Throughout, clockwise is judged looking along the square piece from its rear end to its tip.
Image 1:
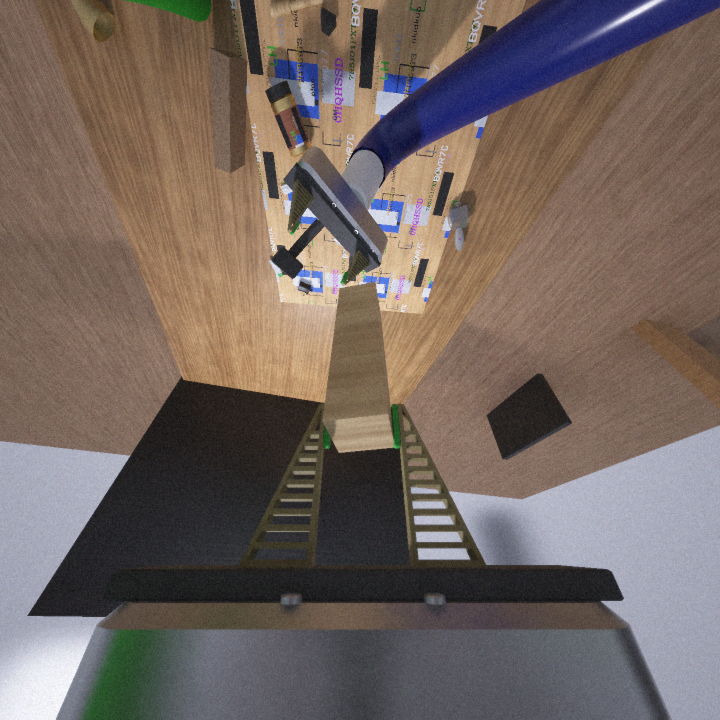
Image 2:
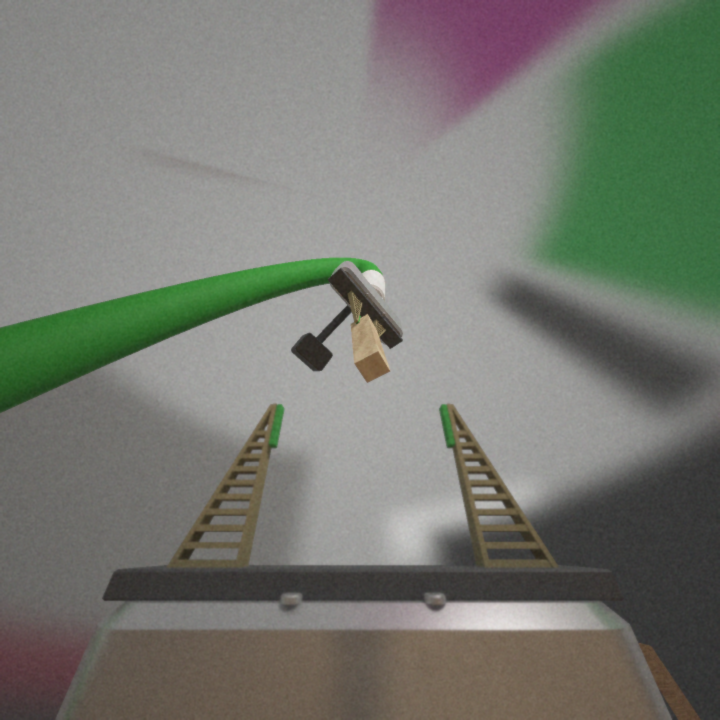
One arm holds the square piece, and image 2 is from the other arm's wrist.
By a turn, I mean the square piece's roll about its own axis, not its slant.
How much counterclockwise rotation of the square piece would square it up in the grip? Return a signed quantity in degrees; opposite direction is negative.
-11.2
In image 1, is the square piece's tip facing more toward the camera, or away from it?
away
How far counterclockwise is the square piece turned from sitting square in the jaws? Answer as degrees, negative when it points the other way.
+11.2
